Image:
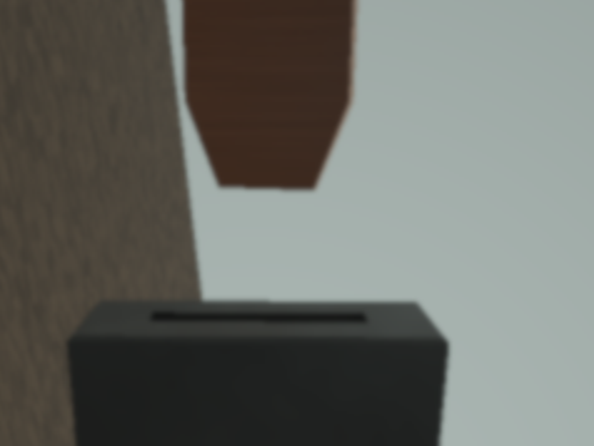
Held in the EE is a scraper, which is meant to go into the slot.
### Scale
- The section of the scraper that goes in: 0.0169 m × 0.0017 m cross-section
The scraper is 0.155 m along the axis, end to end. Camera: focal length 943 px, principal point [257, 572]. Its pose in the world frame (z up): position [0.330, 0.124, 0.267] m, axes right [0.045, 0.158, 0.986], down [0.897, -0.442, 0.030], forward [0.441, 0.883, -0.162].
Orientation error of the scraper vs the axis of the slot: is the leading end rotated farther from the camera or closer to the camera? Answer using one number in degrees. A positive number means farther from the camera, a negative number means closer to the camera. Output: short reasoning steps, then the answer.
If it were straight, the scraper would be seen about 86° from end-on
It's seen about 86° from end-on
Its rear end leans 86 - 86 = 0°
Answer: 0

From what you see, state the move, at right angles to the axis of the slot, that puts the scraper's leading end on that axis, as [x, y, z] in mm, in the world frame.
[0.1, -17.3, 2.0]

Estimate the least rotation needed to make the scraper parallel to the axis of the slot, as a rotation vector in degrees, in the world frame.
[0, 0, 0]

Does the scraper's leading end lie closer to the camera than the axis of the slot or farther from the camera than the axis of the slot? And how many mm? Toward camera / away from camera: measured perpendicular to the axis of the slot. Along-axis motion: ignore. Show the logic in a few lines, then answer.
Leading end at [266, 189], slot at [258, 317]
Gap along the axis ≈ 9.3 mm
Pushed straight in, it lands at [265, 283]
Its miss has a component of 33.5 px farther from the camera
Scale that way ≈ 1.93 px/mm
Offset = 33.5 / 1.93 = 17.4 mm
Answer: farther, 17.4 mm

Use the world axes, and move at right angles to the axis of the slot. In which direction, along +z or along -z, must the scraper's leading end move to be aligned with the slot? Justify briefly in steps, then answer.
Move right ≈ -0.7 mm, along [0.05, 0.15, 0.99]
Move farther from the camera ≈ -17.4 mm, along [-0.01, 0.99, -0.15]
z: -0.7 × 0.99 + -17.4 × -0.15 = 1.9 mm
Answer: +z

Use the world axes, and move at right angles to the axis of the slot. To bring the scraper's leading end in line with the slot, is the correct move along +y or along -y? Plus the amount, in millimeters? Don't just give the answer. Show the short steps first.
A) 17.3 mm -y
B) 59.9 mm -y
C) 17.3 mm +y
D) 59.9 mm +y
Move right ≈ -0.7 mm, along [0.05, 0.15, 0.99]
Move farther from the camera ≈ -17.4 mm, along [-0.01, 0.99, -0.15]
y: -0.7 × 0.15 + -17.4 × 0.99 = -17.3 mm
Answer: A

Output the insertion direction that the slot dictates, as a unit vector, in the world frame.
[1.00, 0.00, -0.05]

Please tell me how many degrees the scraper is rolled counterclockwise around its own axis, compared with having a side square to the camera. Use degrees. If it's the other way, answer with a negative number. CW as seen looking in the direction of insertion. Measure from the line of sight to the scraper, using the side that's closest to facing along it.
-19

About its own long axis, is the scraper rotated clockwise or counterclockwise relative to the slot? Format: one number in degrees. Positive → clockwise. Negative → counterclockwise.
19

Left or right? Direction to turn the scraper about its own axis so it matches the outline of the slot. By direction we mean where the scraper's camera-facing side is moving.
right

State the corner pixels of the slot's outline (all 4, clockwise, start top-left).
[152, 311], [364, 313], [368, 322], [147, 321]

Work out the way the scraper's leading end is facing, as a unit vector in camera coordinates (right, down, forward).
[0.00, 0.89, 0.45]

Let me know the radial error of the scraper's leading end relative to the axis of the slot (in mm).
17.4 mm
